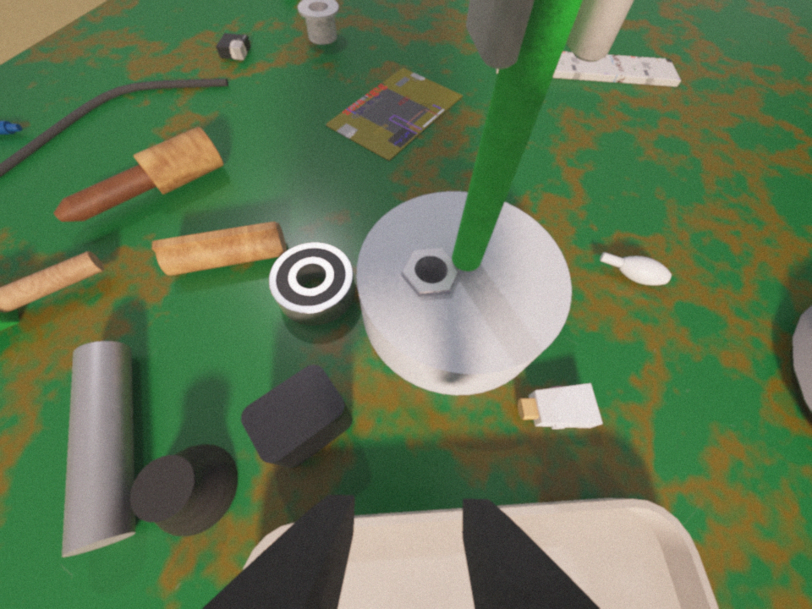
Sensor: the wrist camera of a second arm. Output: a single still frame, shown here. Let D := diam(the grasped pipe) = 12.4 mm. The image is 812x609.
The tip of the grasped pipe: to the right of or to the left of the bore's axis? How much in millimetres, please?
13.0 mm right

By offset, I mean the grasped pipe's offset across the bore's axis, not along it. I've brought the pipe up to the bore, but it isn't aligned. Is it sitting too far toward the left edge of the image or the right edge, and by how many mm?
The right edge, 13.0 mm

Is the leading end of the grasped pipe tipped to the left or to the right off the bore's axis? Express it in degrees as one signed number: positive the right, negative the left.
0

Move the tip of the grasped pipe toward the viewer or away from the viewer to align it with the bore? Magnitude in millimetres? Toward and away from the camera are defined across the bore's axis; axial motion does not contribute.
8.4 mm toward

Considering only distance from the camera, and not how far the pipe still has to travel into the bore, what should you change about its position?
Move it closer to the camera

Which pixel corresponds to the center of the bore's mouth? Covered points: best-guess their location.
[431, 269]

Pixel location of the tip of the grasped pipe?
[466, 258]

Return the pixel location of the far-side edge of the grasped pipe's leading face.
[469, 247]

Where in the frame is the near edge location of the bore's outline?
[427, 283]

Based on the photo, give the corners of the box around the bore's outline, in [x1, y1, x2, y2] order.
[414, 255, 447, 283]

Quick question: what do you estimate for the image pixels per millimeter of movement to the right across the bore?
2.5

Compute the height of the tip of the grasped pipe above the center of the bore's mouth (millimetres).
0.9

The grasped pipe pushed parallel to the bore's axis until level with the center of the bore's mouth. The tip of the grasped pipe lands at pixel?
[466, 260]

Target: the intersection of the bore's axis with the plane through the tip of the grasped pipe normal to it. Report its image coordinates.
[431, 268]
